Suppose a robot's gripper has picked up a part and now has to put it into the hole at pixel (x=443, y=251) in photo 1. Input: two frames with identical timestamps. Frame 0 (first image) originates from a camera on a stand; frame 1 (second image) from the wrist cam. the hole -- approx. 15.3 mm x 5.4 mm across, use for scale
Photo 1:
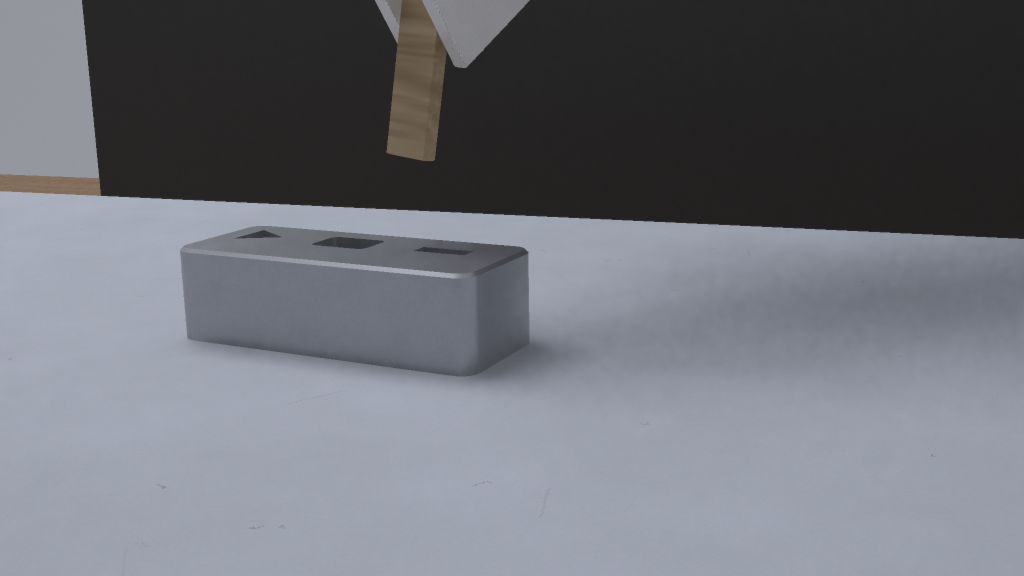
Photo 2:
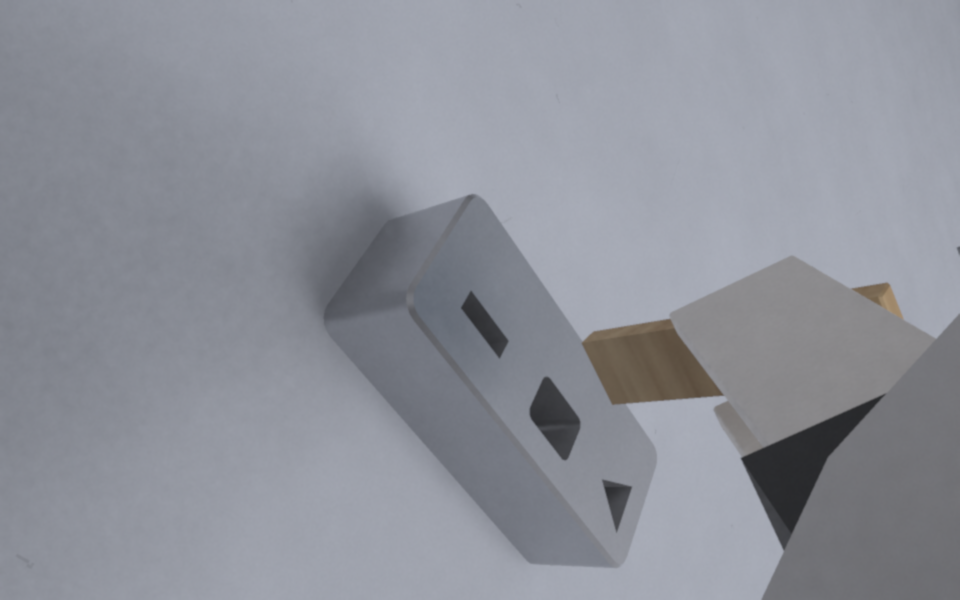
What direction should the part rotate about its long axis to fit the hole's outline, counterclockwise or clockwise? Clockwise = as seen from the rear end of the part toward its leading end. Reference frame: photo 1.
Counterclockwise
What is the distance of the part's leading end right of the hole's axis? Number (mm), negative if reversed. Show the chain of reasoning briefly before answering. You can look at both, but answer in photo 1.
Leading end at (410, 157), hole at (443, 251)
Gap along the axis ≈ 23.8 mm
Pushed straight in, it lands at (413, 244)
Its miss has a component of 29.8 px left
Scale that way ≈ 3.73 px/mm
Offset = 29.8 / 3.73 = 8.0 mm
=> -8.0
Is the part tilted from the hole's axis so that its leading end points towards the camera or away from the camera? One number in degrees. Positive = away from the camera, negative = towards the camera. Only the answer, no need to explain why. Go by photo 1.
-3
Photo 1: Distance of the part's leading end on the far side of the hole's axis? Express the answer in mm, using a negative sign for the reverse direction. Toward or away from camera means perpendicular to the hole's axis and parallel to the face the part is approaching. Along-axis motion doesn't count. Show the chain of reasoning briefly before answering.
Photo 1: leading end at (410, 157), hole at (443, 251)
Photo 2: leading end at (601, 368), hole at (485, 324)
Let g be the gap along the axis, d the offset away from photo 1's camera, and s the offset to the right in photo 1
s ≈ -8.0 mm
In photo 1 it looks 25.3 mm out along the axis: 0.98 g + 0.2 d = 25.3
In photo 2 it looks 12.5 mm across the axis (down is positive): 0.93 d - 0.36 s = 12.5
Solving: g = 23.7 mm, d = 10.3 mm
=> +10.3
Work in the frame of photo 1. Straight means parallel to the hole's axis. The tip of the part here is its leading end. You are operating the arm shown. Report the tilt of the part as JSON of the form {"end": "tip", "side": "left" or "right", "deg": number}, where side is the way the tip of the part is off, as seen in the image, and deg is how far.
{"end": "tip", "side": "left", "deg": 8}
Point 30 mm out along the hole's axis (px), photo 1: (440, 137)
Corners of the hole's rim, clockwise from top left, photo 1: (413, 250), (423, 247), (474, 251), (464, 255)
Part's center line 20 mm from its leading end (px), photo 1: (418, 82)
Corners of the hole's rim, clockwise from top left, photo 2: (470, 290), (508, 340), (499, 359), (460, 307)
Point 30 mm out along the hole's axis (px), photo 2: (606, 302)
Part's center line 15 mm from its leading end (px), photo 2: (663, 360)
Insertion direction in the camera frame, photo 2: [-0.75, 0.15, 0.64]
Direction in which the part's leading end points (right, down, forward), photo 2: [-0.65, 0.14, 0.75]
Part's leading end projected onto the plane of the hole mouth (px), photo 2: (507, 380)
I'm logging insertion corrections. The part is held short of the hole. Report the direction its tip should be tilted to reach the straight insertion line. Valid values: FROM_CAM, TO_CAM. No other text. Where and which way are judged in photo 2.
TO_CAM
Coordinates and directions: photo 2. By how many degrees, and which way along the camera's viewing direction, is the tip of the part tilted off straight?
8° away from the camera
